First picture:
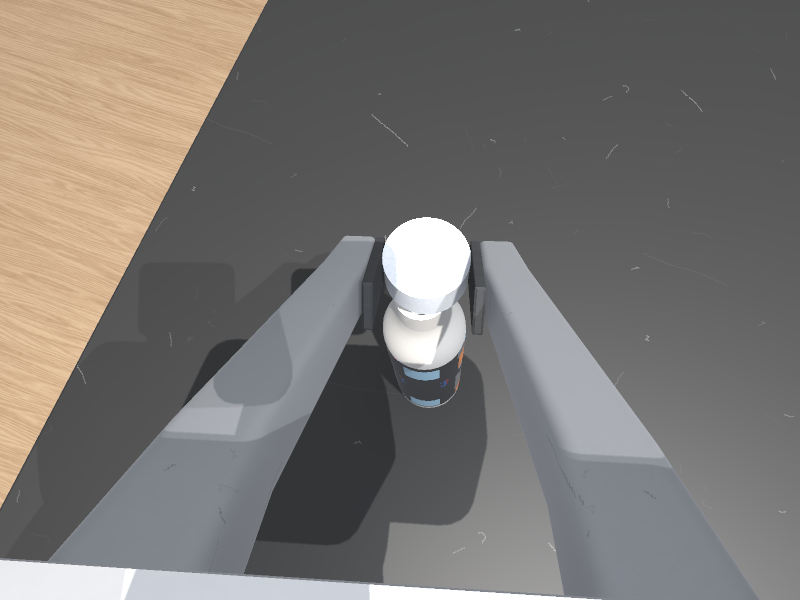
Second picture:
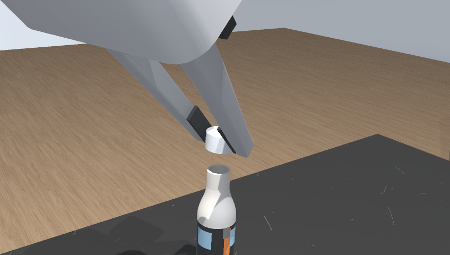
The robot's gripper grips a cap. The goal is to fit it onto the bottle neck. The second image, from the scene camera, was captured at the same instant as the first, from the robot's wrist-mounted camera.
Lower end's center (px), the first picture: (426, 275)
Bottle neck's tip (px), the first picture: (421, 292)
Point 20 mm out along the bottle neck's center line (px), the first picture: (418, 267)
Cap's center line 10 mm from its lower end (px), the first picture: (426, 259)
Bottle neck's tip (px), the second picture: (218, 169)
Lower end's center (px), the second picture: (221, 148)
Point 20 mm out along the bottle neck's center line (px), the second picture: (219, 141)
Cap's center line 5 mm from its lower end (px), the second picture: (221, 140)
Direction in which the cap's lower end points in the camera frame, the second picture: [-0.08, 0.94, 0.34]
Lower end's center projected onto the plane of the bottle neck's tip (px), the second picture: (220, 170)
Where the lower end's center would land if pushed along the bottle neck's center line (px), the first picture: (427, 295)
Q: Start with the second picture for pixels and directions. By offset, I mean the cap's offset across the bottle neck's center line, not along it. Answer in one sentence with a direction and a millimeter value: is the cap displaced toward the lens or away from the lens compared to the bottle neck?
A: It is displaced 2 mm toward the lens.
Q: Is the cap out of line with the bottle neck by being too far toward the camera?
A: Yes
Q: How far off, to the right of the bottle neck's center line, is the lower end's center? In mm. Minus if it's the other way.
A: 1
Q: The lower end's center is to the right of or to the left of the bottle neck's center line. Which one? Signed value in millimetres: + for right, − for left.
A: 1
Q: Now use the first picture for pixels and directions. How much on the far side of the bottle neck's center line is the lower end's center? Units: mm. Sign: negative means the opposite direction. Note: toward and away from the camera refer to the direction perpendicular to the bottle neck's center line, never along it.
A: -1
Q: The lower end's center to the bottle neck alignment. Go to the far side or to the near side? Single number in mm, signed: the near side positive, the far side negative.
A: -1
